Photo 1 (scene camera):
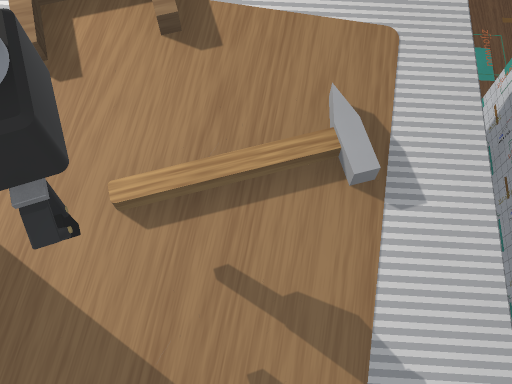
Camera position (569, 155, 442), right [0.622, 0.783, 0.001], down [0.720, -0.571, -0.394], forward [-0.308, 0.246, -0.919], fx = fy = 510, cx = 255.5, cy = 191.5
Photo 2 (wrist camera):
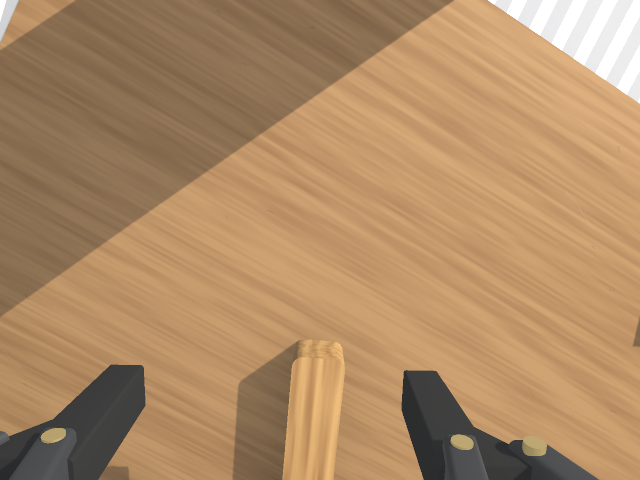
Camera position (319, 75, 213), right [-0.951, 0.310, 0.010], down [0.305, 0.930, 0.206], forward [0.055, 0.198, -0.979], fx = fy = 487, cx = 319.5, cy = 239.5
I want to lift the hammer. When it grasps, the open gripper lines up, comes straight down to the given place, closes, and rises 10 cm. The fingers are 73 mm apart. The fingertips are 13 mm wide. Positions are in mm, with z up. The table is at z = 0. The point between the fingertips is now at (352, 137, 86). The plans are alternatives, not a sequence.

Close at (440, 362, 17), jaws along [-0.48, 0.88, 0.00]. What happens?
A finger hits the hammer on the way in.

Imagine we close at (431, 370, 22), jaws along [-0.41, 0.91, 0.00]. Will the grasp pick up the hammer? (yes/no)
yes

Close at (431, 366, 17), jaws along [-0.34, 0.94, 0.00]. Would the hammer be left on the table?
No.
